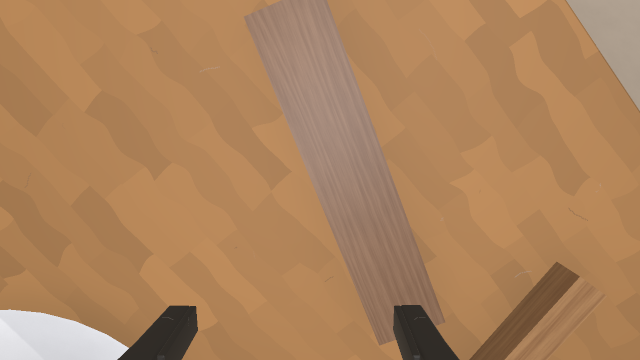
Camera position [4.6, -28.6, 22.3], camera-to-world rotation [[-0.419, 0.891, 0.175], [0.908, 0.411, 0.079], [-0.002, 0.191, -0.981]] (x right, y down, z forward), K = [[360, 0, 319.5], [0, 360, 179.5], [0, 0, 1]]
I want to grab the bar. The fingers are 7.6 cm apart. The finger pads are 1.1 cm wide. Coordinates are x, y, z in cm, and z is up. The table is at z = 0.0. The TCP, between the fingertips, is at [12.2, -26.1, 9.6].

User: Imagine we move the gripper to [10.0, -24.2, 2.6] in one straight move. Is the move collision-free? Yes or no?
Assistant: Yes
